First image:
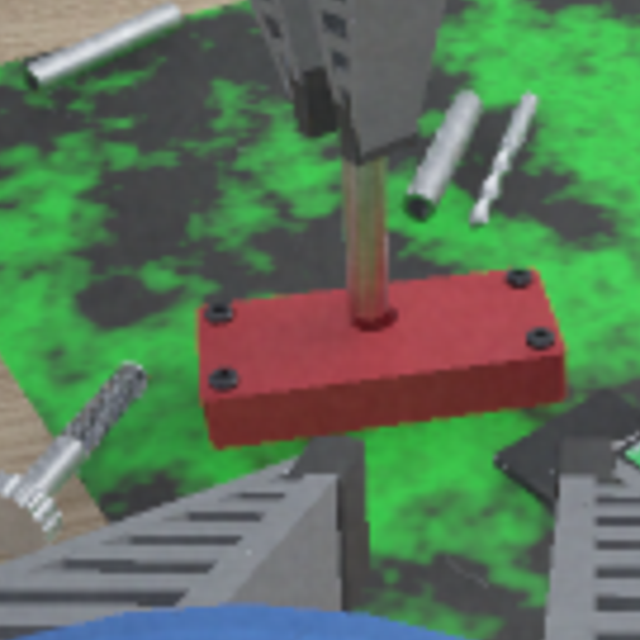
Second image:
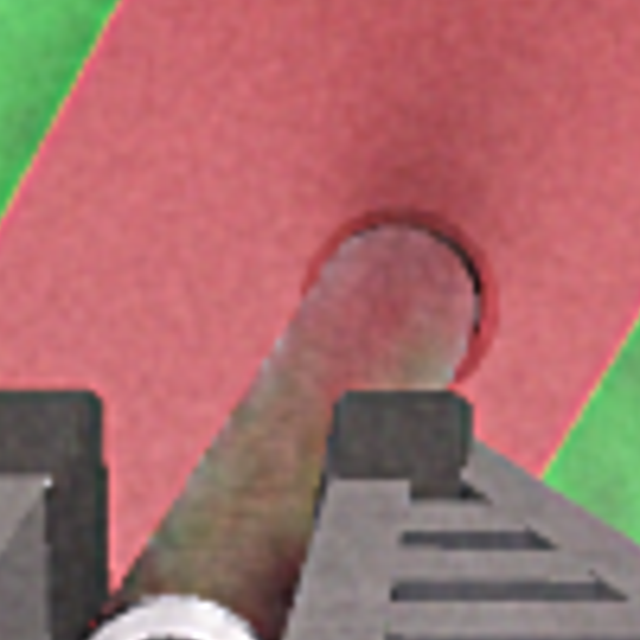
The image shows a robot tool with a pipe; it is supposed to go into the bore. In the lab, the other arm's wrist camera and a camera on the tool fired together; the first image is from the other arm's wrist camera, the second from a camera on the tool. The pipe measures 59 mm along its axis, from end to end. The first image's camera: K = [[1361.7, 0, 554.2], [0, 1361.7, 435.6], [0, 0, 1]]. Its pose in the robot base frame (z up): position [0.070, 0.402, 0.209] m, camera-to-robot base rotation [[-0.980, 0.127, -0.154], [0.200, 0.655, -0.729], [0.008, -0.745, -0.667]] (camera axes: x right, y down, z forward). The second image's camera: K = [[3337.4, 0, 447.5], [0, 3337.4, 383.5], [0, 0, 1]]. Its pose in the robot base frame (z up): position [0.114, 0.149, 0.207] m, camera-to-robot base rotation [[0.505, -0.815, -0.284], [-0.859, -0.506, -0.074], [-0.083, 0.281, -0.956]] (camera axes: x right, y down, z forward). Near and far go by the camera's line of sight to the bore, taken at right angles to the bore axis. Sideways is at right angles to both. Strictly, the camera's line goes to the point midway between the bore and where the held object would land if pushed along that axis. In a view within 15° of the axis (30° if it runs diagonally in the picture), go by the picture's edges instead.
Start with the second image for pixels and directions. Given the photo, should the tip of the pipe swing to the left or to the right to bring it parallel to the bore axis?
Left
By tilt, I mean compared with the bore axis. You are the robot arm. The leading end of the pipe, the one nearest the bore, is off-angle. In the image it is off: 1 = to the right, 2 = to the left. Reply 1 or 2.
1
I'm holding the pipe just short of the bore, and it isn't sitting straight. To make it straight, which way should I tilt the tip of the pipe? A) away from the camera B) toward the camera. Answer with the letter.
A
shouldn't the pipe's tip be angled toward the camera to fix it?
no
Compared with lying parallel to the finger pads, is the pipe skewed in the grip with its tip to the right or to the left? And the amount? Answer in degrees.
6.6° right
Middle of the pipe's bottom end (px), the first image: [368, 306]
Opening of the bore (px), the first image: [372, 316]
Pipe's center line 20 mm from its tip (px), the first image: [366, 236]
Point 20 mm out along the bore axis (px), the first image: [365, 245]
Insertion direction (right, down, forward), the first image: [-0.01, 0.75, 0.67]
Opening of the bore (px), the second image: [400, 305]
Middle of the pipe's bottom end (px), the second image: [395, 306]
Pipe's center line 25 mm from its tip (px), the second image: [320, 442]
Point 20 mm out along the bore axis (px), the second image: [364, 400]
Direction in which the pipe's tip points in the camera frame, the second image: [0.14, -0.30, 0.94]
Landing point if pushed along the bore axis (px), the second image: [401, 292]
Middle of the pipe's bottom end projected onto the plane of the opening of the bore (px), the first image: [369, 317]
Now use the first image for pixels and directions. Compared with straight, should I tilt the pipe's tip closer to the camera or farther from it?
Closer to the camera.
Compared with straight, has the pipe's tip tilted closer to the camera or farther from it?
Farther from the camera.
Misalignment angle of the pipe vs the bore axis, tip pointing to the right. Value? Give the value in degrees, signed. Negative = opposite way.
-3.0
